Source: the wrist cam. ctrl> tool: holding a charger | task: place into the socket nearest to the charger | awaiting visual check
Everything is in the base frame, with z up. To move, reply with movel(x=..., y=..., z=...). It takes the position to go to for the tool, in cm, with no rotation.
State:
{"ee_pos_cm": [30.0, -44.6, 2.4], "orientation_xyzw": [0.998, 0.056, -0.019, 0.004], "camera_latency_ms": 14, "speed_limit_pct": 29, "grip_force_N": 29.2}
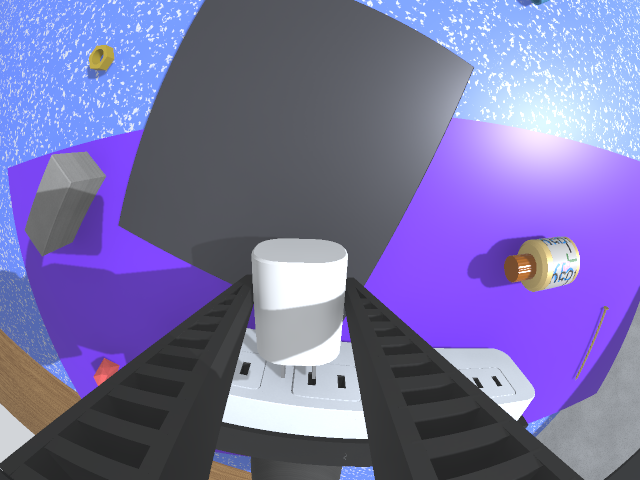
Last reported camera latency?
14 ms
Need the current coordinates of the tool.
[30.0, -44.6, 2.4]
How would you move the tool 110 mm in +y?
movel(x=30.0, y=-33.6, z=2.4)
